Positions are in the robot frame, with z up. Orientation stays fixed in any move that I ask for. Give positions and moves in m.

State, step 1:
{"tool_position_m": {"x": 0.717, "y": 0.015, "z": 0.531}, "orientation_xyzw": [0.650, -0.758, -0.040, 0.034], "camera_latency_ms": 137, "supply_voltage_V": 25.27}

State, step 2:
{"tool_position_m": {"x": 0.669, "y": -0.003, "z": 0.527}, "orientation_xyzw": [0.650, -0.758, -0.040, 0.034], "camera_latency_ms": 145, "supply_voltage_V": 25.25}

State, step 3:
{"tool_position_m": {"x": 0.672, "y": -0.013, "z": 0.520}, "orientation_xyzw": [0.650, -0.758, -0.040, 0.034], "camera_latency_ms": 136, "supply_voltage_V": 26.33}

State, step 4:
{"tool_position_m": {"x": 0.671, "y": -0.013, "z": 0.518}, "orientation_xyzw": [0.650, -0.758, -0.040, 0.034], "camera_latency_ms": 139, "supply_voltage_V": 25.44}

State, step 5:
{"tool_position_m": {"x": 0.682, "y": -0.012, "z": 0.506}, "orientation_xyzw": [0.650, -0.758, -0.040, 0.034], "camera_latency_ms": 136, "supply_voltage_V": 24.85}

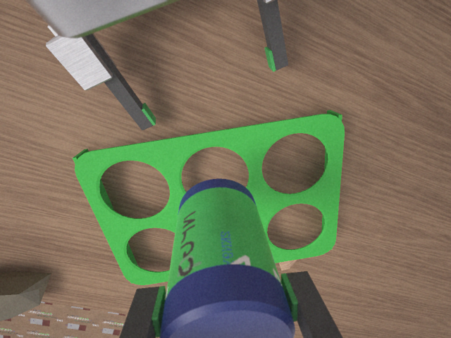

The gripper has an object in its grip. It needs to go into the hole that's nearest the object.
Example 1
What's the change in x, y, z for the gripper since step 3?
{"x": 0.010, "y": 0.001, "z": -0.014}
